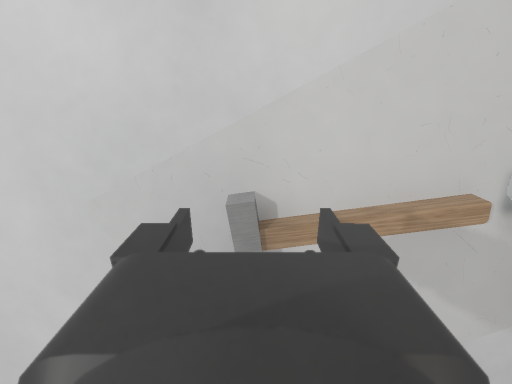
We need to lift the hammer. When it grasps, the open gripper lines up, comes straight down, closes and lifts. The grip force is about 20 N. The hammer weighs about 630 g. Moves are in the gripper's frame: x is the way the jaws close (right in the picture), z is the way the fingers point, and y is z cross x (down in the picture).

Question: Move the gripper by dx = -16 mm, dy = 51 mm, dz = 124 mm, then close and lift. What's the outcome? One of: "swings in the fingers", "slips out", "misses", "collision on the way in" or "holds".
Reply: holds

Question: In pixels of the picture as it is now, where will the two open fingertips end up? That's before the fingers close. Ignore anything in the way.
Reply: (209, 211) and (271, 211)
